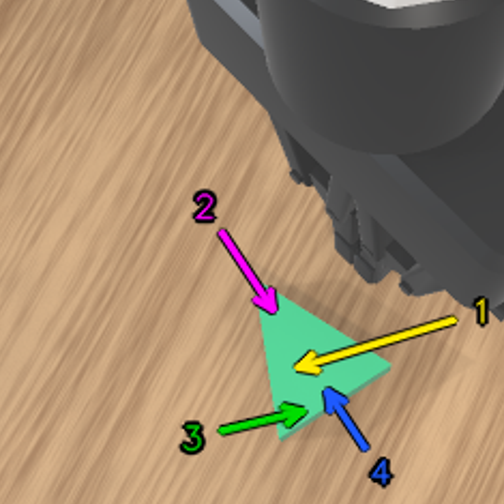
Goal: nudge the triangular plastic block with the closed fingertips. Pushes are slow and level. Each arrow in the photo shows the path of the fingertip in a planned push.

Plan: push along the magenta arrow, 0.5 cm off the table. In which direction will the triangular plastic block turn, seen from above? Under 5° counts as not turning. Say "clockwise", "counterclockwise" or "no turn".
no turn
